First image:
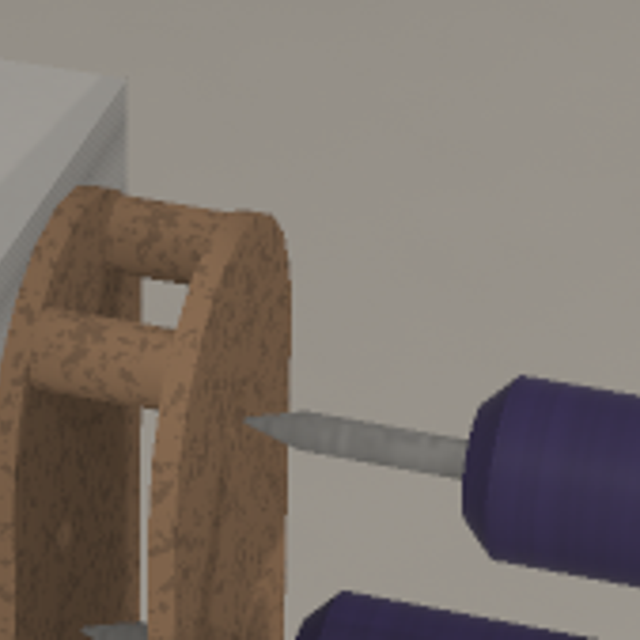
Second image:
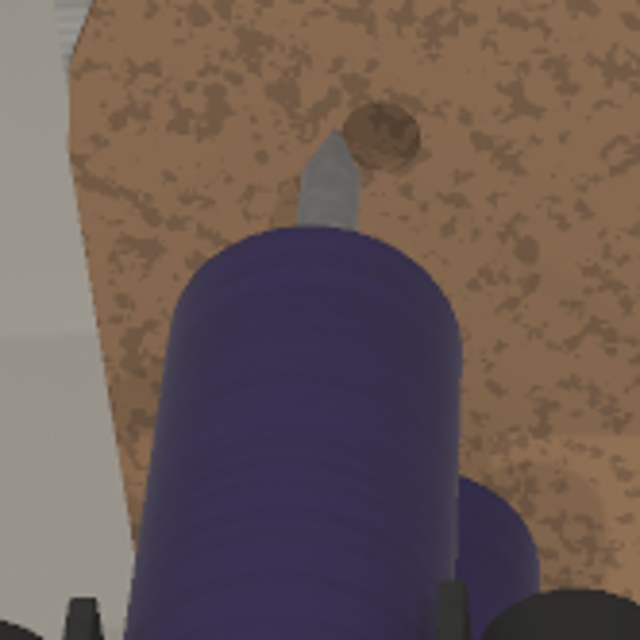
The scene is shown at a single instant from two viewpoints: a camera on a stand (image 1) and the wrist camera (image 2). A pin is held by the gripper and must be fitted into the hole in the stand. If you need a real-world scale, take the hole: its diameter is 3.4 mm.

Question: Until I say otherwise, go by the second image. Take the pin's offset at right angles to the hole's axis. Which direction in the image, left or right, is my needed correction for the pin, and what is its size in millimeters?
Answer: Right, 1.9 mm
